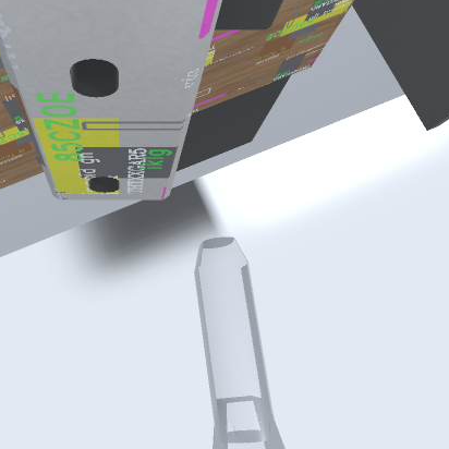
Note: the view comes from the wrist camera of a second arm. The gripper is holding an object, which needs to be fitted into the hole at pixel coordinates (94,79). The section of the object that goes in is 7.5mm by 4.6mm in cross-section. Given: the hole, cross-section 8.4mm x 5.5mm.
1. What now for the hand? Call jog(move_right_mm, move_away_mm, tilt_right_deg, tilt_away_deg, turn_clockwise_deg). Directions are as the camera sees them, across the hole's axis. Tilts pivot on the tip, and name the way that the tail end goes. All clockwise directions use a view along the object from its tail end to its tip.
jog(-12.4, 2.6, -5, -2, 0)
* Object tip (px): (216, 242)
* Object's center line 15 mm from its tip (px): (241, 410)
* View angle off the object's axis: 79°
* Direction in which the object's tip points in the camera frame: [-0.09, -0.95, 0.31]
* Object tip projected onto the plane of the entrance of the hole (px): (205, 63)
